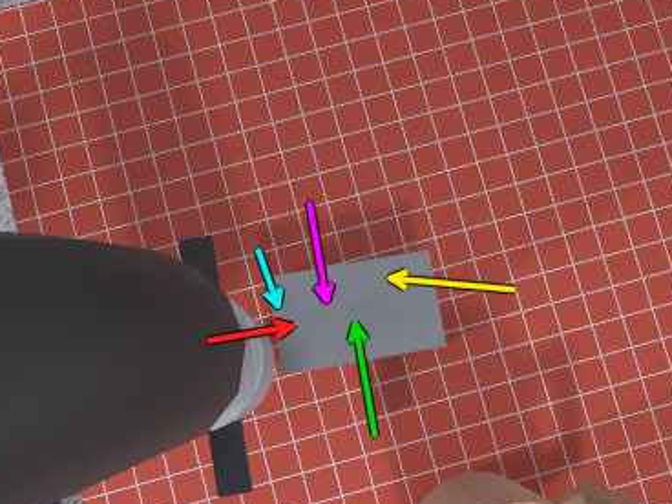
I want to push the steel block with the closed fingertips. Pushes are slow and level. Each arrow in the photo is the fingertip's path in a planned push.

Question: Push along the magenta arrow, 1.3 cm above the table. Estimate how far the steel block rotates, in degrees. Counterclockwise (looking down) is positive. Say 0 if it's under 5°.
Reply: 19
